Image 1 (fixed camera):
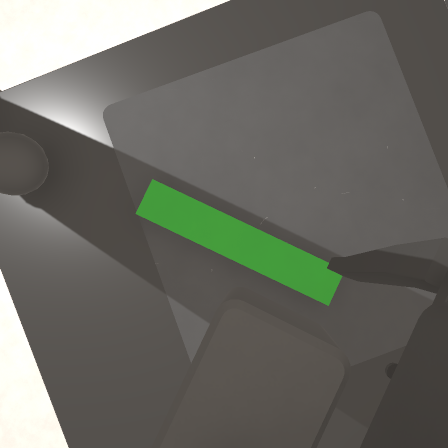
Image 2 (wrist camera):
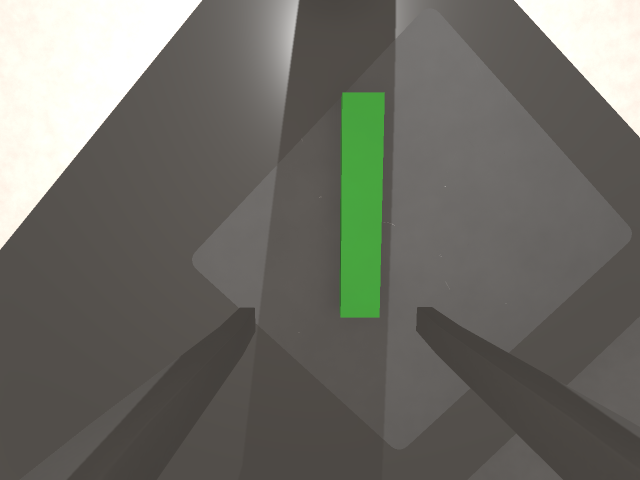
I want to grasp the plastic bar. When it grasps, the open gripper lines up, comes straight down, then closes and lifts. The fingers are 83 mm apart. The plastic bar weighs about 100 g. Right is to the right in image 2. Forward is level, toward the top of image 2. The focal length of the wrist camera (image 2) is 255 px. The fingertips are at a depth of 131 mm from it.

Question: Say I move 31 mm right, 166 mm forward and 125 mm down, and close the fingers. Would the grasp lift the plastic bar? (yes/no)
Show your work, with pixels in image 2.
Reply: Open fingertips: (316, 94) and (404, 94)
Their height above the table: 7 mm
Way in: clear.
The fingers overlap it by 7 mm from their tips.
Width at the pads: 38 mm
Once gripped, the pads press on it head-on.
Weight: about 100 g
Center of mass: (360, 209), 105 mm horizontally from the middle of where it's gripped
The pads can hold that.
Answer: yes
